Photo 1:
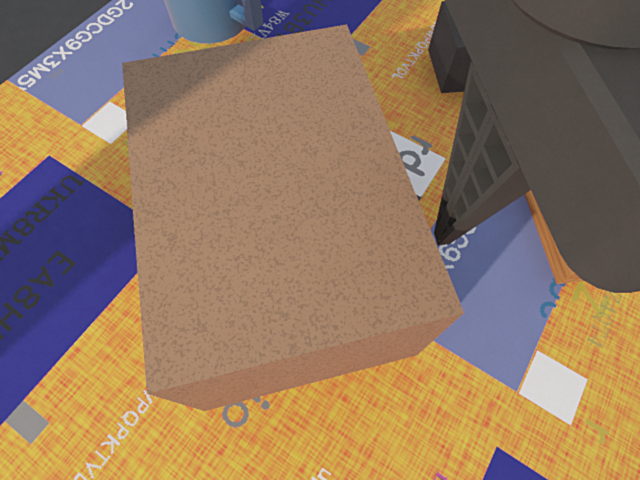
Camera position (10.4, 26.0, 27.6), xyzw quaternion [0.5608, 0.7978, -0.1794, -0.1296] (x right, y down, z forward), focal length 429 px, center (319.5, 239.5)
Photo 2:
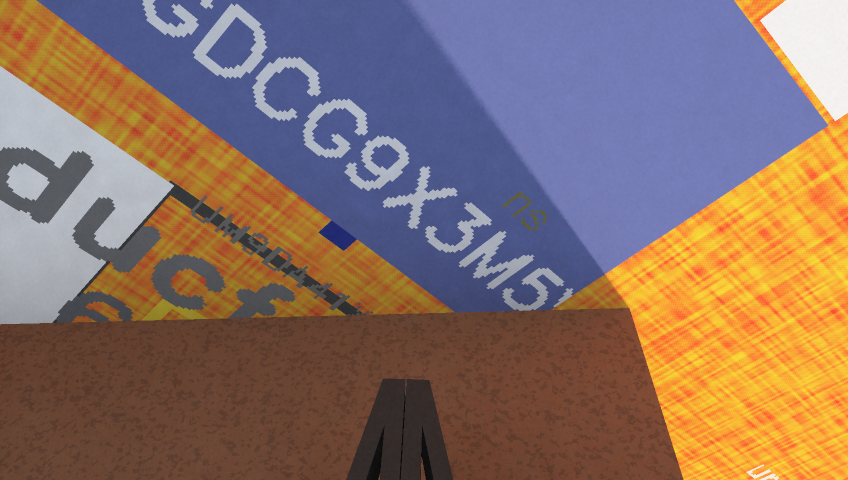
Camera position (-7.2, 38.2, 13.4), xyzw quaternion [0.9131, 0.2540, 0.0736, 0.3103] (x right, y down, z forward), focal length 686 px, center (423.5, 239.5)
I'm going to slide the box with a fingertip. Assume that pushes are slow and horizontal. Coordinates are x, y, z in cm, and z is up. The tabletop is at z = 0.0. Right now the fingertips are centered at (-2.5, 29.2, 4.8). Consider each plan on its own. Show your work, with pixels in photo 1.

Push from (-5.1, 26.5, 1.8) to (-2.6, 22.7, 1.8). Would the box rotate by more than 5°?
Center of mass: (276, 215)
Path: (400, 213) to (336, 227)
Looking along the push, its line passes 0.1 cm left of the center of mass.
That leaves almost no lever to turn it.
Answer: No.

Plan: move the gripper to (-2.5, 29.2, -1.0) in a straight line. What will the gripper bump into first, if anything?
Path of the gripper's tip: (441, 238) to (420, 273)
Height above the table: 4.8 cm to -1.0 cm
After 4.9 cm, a finger hits the table at (428, 268).
Answer: The table

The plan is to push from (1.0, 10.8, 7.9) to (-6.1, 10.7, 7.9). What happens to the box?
Center of mass: (276, 215)
Path: (115, 165) to (175, 75)
Looking along the push, its line passes 8.7 cm left of the center of mass.
Pushing on the left turns it clockwise.
Answer: It slides, and turns clockwise by about 15° (seen from above).
